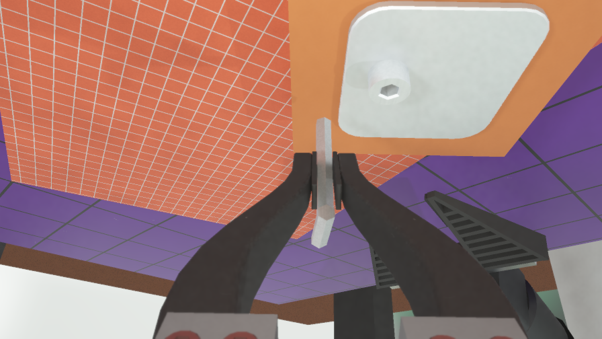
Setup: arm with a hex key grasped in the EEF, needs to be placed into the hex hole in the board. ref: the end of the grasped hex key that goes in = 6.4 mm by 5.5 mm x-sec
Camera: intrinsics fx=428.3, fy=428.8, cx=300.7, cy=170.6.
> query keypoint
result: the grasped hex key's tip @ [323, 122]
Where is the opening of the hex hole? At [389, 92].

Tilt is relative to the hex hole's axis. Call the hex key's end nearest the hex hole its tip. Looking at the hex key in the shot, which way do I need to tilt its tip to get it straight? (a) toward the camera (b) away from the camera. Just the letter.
a
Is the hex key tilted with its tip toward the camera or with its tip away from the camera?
It's tilted 10° with its tip away from the camera.
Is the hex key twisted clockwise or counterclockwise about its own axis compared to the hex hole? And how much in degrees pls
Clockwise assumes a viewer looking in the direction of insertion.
6 deg clockwise
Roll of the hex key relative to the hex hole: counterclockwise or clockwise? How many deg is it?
6 deg clockwise
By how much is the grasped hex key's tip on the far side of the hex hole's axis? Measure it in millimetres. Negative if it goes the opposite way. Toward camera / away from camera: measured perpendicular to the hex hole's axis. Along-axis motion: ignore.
+15
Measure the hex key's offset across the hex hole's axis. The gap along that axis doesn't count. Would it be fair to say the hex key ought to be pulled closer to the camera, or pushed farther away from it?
pulled
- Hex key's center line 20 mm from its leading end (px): [324, 160]
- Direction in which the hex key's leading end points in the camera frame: [0.02, -0.78, 0.62]
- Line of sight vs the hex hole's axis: 51 deg
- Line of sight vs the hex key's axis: 45 deg
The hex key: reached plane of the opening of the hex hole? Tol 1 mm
Yes
